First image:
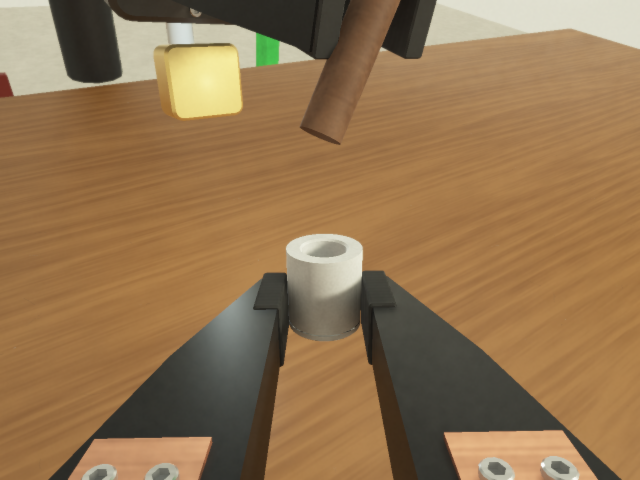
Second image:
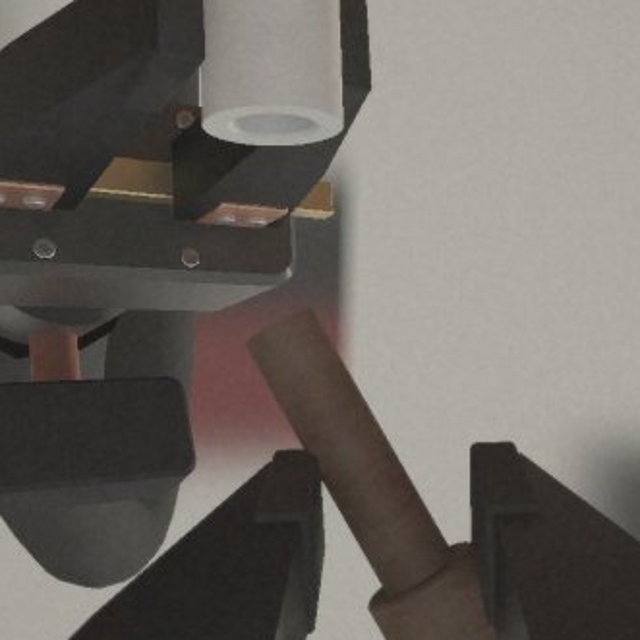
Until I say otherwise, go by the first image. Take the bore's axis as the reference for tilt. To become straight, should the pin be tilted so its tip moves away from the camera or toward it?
It should be tilted so its tip moves away from the camera.
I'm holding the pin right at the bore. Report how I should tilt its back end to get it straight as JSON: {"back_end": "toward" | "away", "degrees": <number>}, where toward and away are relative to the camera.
{"back_end": "toward", "degrees": 16}
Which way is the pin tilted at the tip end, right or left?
Left
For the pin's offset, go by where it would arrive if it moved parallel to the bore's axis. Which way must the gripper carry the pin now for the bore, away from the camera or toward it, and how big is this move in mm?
Toward the camera, 1.6 mm.
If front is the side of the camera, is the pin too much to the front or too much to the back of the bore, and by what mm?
Too much to the back, 1.6 mm.
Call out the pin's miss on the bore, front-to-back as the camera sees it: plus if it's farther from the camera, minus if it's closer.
+1.6 mm
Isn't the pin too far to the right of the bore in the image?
No
